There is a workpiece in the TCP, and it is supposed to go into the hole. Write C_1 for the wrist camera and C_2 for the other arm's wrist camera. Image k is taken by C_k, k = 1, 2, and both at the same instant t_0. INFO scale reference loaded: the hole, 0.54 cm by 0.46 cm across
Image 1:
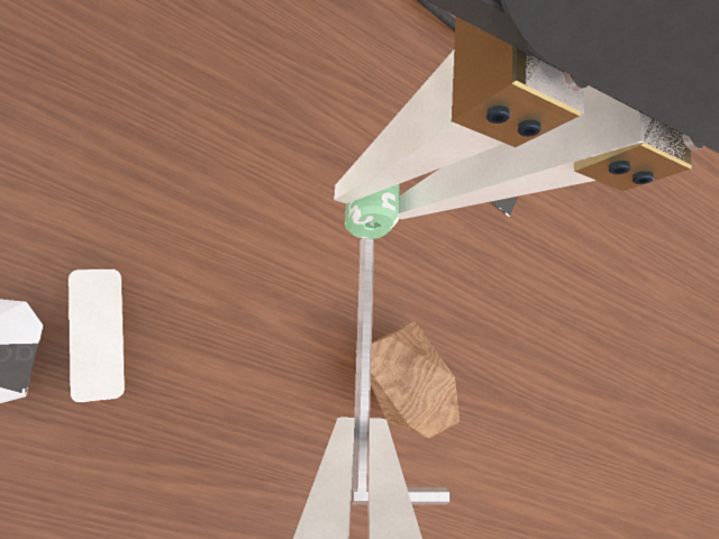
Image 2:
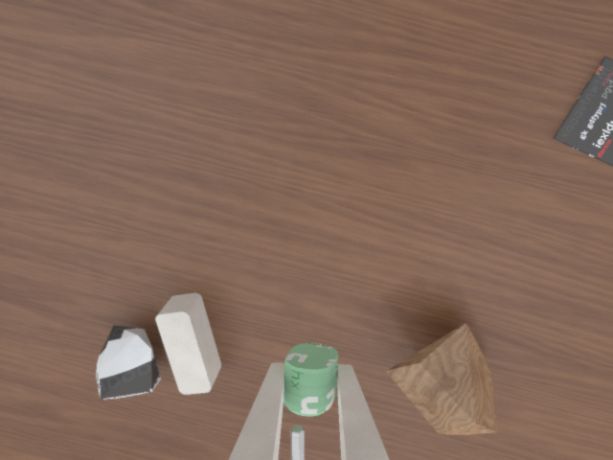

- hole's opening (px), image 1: [372, 226]
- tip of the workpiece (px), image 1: [367, 240]
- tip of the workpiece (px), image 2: [297, 428]
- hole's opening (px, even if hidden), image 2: [309, 403]
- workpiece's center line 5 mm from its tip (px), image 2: [297, 442]
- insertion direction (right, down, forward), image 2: [0.05, -0.99, -0.14]
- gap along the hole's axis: 7 mm
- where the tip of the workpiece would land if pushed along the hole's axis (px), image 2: [298, 407]
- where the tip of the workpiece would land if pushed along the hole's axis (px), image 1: [368, 219]
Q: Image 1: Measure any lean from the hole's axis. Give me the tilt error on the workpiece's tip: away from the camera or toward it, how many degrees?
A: Toward the camera, 7°
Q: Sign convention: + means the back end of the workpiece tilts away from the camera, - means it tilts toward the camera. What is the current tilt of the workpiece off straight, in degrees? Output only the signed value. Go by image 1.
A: +7
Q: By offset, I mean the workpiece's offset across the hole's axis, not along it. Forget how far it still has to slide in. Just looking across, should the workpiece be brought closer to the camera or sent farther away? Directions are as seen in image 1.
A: farther away
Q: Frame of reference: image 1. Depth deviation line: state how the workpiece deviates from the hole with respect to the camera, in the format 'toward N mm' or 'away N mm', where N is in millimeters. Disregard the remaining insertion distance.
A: toward 5 mm
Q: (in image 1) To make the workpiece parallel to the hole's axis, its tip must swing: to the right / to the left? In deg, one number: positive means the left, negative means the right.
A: 0
